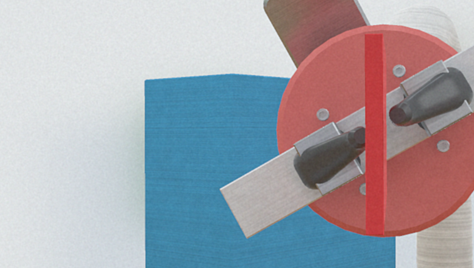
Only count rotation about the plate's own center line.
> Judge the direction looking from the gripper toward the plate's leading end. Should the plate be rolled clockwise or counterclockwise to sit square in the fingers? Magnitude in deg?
29 degrees clockwise
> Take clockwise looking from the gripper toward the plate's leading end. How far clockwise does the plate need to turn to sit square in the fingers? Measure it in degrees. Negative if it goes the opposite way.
29
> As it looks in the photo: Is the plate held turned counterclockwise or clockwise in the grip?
Clockwise
